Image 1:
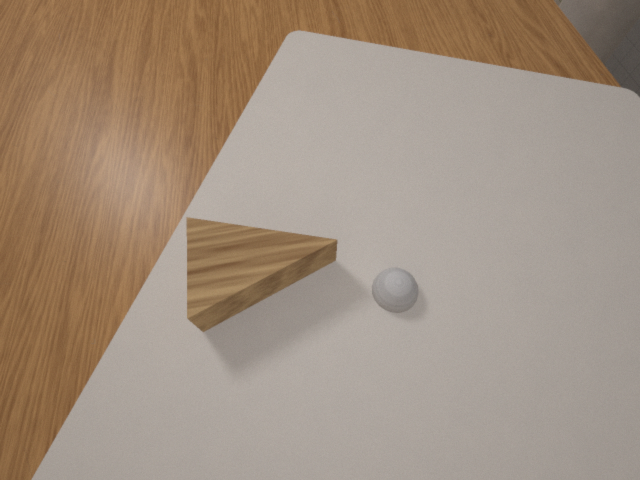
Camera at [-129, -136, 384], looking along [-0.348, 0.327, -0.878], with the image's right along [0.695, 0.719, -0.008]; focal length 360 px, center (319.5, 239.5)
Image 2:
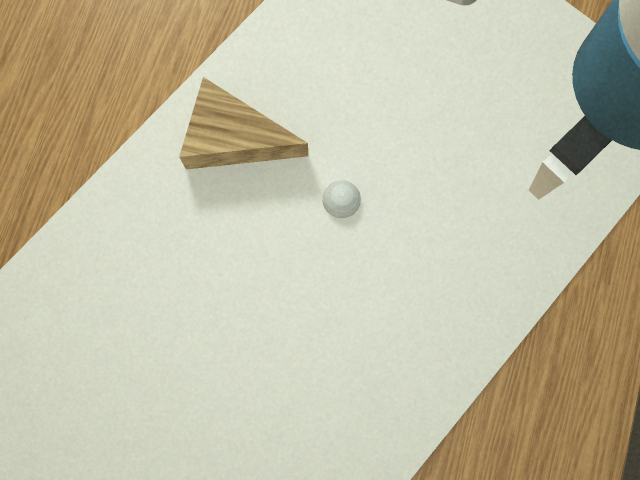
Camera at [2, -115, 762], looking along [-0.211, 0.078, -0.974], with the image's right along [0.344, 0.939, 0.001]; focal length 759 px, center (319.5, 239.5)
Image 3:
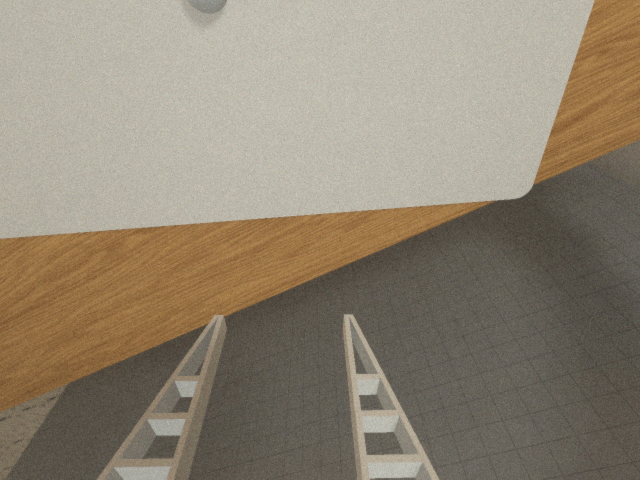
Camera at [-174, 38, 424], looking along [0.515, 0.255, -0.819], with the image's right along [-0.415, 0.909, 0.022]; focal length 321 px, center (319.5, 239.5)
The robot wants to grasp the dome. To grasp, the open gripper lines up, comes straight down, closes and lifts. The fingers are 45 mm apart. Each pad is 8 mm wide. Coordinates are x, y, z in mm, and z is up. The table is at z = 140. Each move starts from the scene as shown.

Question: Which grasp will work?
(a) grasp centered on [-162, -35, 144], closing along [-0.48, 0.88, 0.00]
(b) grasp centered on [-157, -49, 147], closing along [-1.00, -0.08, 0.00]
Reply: (a)
